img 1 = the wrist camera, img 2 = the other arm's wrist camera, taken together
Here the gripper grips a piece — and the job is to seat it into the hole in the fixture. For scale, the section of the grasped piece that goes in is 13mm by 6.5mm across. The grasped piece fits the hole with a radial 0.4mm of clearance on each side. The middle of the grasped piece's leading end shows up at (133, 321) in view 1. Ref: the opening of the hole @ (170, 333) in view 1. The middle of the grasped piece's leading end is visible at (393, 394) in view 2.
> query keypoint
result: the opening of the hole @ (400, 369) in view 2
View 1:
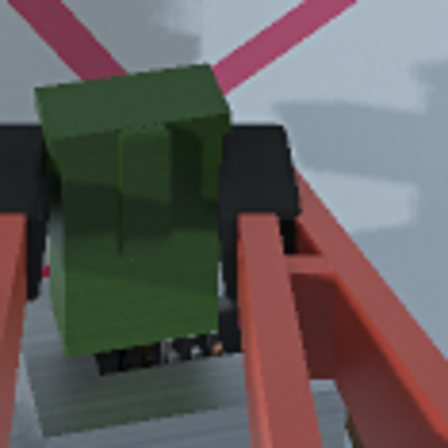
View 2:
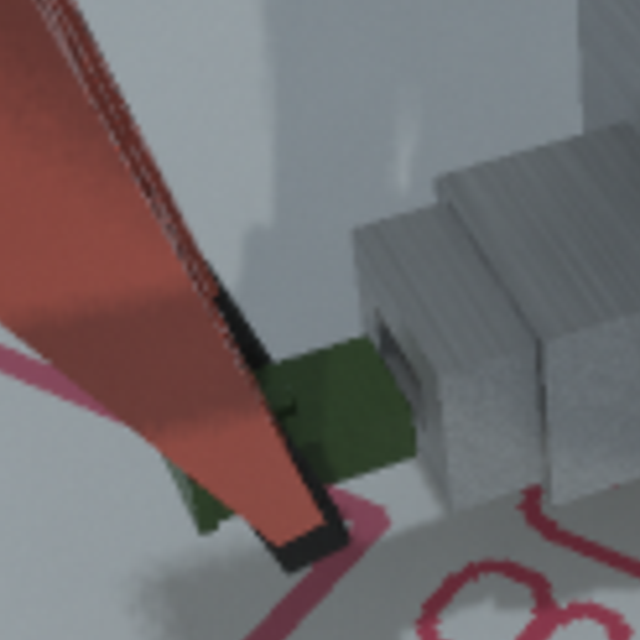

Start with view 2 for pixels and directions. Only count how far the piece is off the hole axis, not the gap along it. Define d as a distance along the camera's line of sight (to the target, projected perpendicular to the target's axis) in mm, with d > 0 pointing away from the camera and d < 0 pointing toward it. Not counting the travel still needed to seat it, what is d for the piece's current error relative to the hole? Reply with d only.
-2.3
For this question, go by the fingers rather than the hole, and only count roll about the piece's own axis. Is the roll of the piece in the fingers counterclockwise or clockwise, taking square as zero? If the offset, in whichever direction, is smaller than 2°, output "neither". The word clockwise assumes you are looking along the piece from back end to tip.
counterclockwise
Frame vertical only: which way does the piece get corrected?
Toward the top
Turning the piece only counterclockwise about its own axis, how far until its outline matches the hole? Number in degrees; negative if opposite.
-1
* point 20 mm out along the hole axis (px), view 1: (171, 144)
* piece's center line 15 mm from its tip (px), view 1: (132, 180)
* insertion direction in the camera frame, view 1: [0.00, 0.90, 0.44]
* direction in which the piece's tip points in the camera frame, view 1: [0.00, 0.90, 0.45]
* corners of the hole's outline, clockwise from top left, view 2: (374, 303), (421, 384), (427, 436), (380, 355)
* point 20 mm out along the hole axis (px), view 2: (213, 429)
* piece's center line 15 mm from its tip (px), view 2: (252, 439)
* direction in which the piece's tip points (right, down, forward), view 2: [0.88, -0.28, 0.38]
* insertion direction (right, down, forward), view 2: [0.88, -0.28, 0.38]
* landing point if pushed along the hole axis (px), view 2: (411, 388)
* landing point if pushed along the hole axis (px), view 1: (133, 338)
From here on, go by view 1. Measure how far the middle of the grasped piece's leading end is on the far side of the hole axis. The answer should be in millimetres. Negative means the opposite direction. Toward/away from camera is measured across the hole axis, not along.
-0.7
